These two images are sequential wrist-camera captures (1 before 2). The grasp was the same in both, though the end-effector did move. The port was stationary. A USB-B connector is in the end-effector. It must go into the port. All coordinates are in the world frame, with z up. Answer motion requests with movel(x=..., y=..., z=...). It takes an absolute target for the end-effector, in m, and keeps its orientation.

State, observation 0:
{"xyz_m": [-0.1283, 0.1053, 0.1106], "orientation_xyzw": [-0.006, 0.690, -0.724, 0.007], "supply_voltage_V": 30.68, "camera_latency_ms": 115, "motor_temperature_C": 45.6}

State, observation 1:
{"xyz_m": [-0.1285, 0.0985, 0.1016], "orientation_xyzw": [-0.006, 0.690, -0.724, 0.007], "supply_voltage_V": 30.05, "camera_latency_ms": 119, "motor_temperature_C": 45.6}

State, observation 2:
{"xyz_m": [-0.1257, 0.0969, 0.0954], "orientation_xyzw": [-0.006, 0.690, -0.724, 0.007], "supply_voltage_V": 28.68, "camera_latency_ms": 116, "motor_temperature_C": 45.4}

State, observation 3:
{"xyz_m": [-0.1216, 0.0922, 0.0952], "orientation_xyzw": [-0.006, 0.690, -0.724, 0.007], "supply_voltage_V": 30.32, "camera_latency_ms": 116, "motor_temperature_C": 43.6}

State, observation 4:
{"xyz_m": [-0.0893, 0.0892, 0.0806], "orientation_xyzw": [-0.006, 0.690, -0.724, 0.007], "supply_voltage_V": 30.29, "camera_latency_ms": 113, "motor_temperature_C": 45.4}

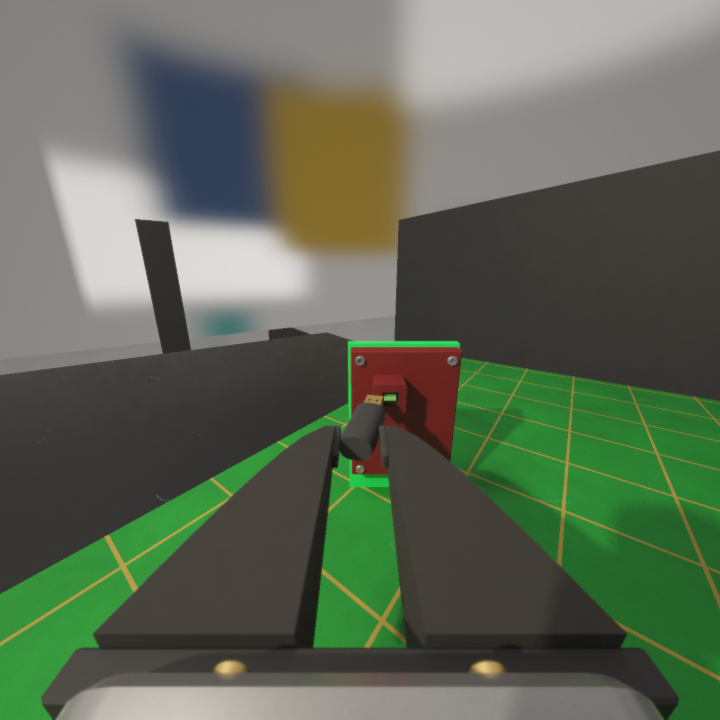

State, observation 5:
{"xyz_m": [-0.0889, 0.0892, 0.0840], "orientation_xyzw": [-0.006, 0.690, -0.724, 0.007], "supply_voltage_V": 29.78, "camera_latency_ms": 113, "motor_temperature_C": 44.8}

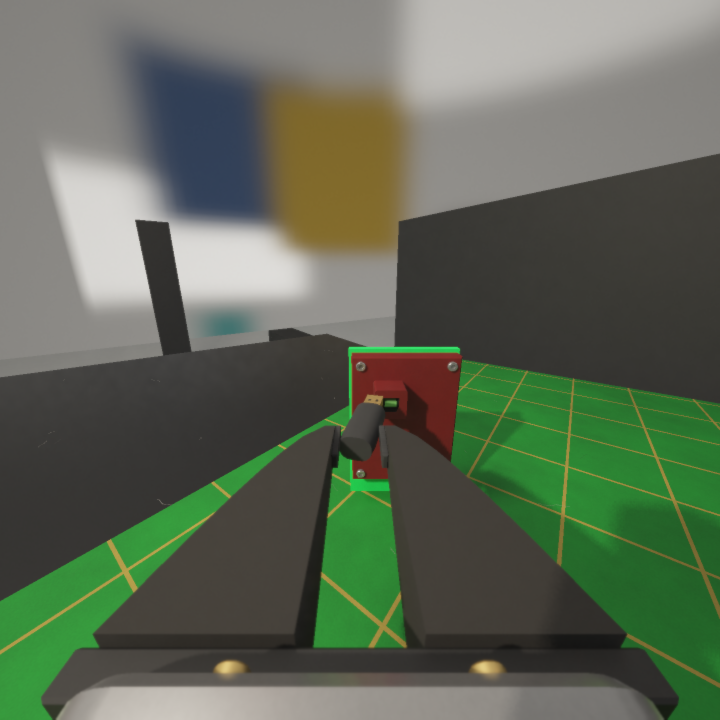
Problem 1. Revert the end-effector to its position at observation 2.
movel(x=-0.1257, y=0.0969, z=0.0954)
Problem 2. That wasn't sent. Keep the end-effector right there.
movel(x=-0.0889, y=0.0892, z=0.0840)
